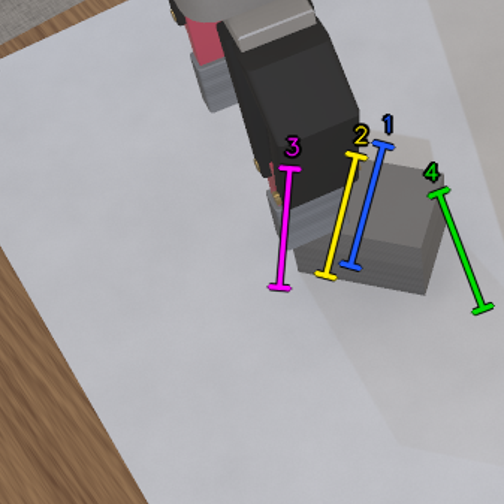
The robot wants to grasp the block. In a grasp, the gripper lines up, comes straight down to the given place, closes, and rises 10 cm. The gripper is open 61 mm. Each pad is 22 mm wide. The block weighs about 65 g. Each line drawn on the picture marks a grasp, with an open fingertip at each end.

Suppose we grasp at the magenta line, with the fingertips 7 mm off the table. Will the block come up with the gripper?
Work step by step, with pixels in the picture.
Open fingertips: (289, 168) and (279, 287)
Way in: clear.
The fingers overlap it by 28 mm from their tips.
They only catch its edge, so the first finger pushes it aside.
Answer: No
